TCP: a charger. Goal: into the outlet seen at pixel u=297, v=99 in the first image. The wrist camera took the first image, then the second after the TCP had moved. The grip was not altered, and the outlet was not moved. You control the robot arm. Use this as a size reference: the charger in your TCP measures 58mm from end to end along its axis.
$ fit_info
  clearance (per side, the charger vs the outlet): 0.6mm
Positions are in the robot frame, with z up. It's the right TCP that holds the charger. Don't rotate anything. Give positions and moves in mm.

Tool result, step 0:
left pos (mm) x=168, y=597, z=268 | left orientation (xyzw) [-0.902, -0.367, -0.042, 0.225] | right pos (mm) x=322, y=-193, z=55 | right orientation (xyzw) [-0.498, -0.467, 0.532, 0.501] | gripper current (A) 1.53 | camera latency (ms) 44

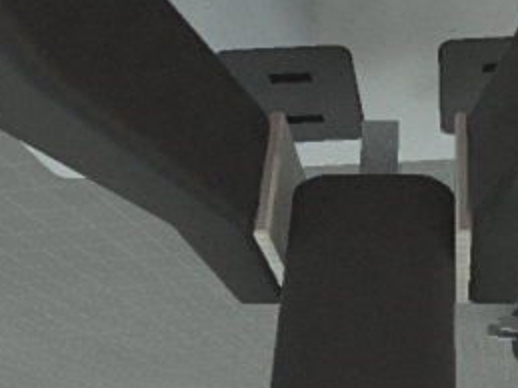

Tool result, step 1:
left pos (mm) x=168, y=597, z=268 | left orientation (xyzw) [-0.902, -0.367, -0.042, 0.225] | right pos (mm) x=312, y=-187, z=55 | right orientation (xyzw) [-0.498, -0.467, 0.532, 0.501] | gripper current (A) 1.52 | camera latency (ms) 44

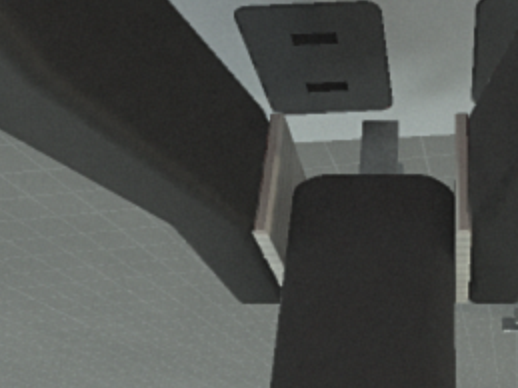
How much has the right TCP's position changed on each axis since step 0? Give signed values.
x=-10, y=6, z=0
